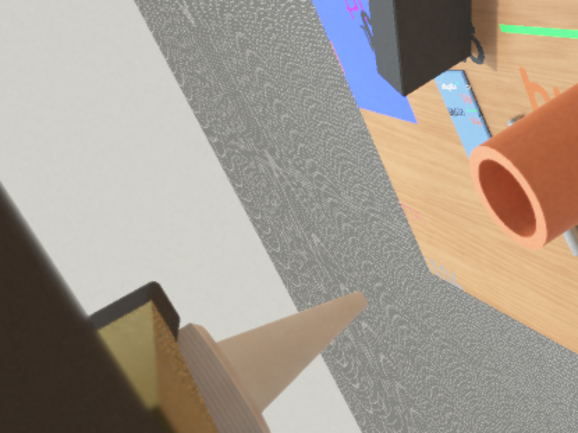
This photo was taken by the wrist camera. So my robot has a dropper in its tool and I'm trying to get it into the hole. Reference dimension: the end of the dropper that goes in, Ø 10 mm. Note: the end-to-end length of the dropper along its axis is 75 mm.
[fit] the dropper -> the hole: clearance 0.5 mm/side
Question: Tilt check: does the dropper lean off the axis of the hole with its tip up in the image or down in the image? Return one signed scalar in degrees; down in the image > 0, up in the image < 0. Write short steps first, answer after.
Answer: Tip at [363, 297]
20 mm back along its center line: [220, 389]
If it were straight, that would be at [220, 389]
The difference has a component of 0.0 px up in the image
At about 8.62 px/mm, that's 0.0 / 8.62 = 0.0 mm
Its tail end leans asin(0.0 / 20) = 0° that way
Answer: 0
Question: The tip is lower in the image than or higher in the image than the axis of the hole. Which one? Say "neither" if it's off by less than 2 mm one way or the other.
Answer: neither
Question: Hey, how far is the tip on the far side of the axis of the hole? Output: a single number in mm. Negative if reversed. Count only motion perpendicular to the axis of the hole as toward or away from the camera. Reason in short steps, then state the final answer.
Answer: Tip at [363, 297], hole at [506, 198]
Gap along the axis ≈ 21.8 mm
Pushed straight in, it lands at [514, 200]
Its miss has a component of 5.8 px closer to the camera
Scale that way ≈ 3.44 px/mm
Offset = 5.8 / 3.44 = 1.7 mm
Answer: -1.7
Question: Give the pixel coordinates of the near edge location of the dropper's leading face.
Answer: [364, 296]
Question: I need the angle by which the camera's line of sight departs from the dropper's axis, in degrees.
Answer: 77
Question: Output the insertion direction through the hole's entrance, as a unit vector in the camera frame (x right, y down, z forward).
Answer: [0.84, -0.54, 0.08]
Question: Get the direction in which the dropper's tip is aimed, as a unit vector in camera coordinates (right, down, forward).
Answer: [0.84, -0.54, 0.08]
